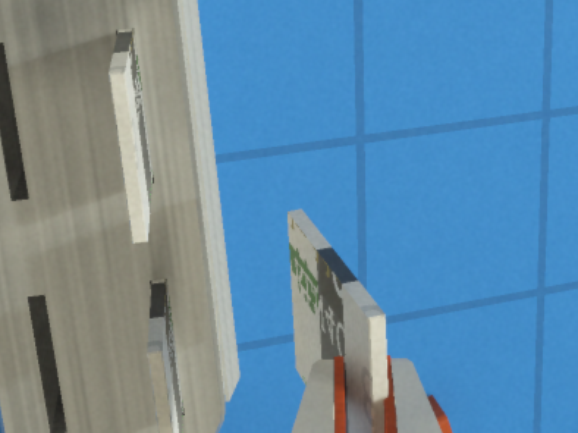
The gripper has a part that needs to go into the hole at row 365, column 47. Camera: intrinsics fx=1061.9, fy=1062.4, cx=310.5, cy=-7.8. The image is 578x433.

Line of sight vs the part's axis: 31 degrees
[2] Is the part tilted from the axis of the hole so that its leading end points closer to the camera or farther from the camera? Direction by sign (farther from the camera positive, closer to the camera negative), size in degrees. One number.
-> 4
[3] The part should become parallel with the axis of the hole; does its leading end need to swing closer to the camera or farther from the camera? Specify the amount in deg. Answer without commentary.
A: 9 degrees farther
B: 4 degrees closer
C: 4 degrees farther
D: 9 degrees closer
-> B
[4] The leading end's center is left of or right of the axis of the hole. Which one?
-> Right
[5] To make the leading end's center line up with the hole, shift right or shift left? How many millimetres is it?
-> 37 mm left
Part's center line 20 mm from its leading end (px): (345, 360)
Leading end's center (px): (298, 289)
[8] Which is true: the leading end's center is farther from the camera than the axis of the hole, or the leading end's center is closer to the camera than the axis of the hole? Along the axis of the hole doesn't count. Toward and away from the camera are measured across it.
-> Closer
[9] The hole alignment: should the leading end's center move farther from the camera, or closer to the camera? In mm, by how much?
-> 22 mm farther
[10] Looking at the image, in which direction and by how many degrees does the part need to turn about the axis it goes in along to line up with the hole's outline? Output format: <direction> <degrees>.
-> counterclockwise 3
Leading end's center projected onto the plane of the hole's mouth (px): (288, 238)
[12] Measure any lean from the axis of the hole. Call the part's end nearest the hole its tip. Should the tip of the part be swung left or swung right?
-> It should be swung right.
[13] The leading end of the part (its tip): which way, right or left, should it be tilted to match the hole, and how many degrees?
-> Right, 11°
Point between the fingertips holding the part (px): (362, 375)
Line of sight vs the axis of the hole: 34 degrees
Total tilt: 12 degrees
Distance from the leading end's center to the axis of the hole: 43 mm
